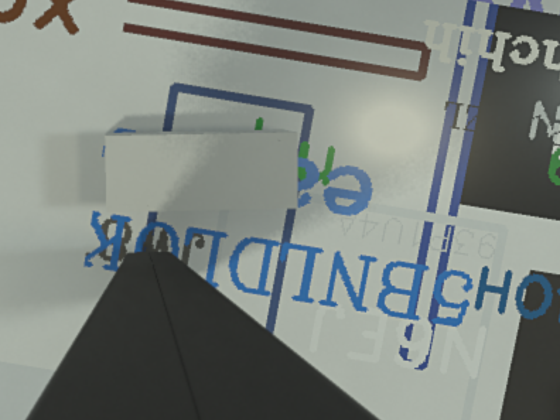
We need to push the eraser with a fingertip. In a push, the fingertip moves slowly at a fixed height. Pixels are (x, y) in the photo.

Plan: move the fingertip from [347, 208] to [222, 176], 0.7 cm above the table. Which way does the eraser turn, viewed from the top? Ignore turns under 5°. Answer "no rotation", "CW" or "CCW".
no rotation
